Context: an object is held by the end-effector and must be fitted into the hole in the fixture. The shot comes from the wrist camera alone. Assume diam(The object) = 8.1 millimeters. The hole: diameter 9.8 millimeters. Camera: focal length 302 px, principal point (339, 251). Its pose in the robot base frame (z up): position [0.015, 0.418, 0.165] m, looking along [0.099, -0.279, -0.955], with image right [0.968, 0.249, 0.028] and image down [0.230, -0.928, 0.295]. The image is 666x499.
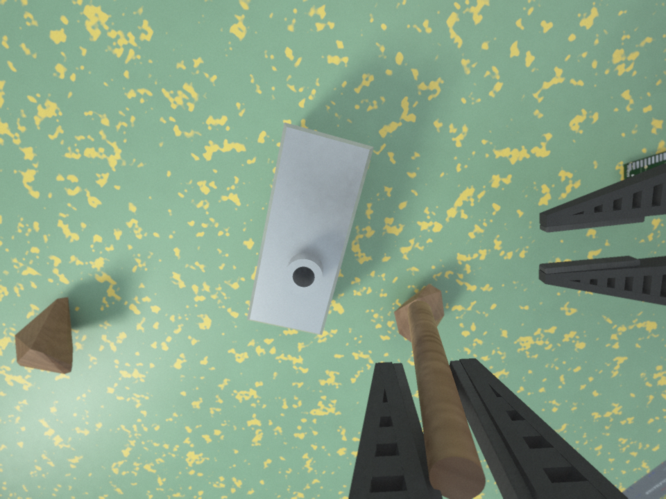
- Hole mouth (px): (303, 276)
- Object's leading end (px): (419, 311)
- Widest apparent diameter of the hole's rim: 22 px
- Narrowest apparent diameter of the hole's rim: 20 px
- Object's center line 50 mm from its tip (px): (444, 422)
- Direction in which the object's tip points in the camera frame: [0.16, -0.22, 0.96]
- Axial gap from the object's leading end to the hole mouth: 31.8 mm
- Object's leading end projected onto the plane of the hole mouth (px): (399, 277)
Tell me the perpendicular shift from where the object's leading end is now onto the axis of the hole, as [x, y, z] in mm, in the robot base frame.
[-41.2, -10.1, 0.0]
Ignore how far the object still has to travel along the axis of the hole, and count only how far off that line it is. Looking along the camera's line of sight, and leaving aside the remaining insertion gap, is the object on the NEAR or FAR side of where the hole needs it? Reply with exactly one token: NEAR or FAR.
FAR
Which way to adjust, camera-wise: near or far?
Near.
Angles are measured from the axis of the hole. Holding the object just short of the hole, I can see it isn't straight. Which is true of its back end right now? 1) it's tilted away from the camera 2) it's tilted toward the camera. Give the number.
2
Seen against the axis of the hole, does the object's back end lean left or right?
Left
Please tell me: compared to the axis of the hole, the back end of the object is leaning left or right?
Left
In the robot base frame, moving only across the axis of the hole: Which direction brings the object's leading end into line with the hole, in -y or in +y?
-y
